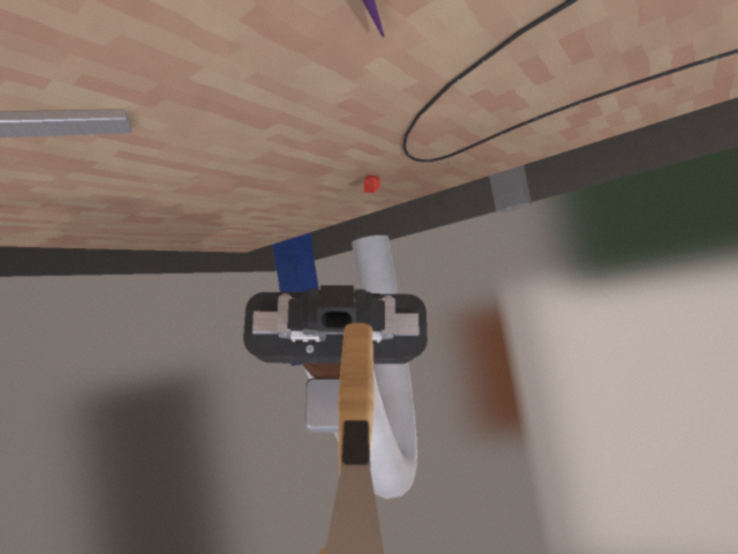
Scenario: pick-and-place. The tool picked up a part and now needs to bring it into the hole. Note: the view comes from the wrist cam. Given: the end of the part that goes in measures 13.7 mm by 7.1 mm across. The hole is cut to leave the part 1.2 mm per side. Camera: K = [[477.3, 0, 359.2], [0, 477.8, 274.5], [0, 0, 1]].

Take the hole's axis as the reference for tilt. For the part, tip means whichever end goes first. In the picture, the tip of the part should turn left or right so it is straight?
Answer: left
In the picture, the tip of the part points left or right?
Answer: right
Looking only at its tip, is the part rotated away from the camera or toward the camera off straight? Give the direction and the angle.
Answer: Toward the camera, 3°
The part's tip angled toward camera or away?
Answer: toward
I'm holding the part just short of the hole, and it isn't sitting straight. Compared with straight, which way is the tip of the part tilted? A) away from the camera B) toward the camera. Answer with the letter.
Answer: B
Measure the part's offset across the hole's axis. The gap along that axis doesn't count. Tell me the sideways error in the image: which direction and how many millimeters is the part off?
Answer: Right, 10.7 mm
